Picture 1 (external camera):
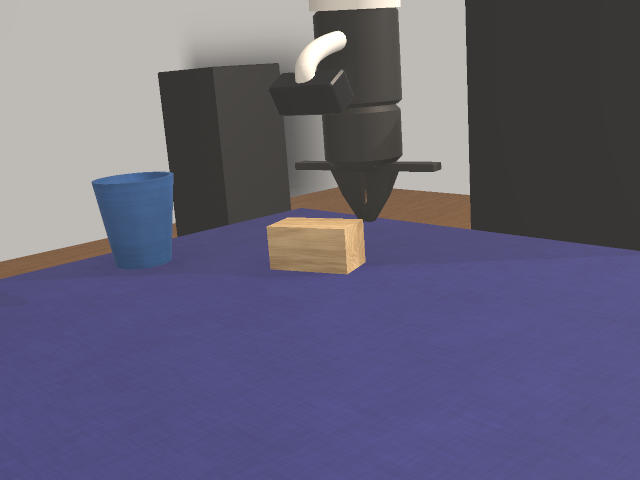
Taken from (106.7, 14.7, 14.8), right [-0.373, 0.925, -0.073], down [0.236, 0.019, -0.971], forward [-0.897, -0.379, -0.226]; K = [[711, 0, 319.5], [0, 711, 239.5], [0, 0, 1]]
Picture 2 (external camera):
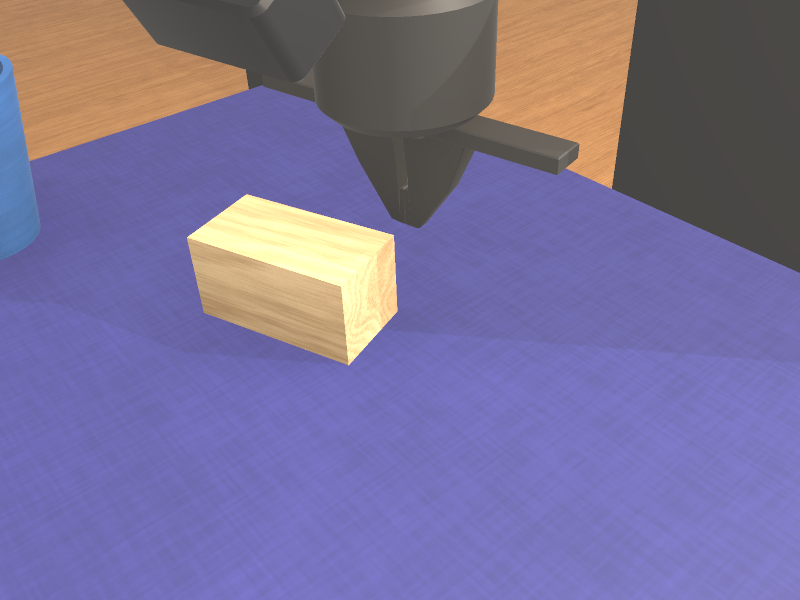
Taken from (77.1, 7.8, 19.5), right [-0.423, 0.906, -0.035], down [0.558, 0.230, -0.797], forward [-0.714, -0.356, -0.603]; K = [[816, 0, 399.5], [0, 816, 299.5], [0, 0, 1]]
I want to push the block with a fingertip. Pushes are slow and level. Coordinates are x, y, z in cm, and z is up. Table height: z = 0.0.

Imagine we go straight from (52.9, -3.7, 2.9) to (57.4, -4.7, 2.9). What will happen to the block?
It slides, and turns clockwise by about 40° (seen from above).
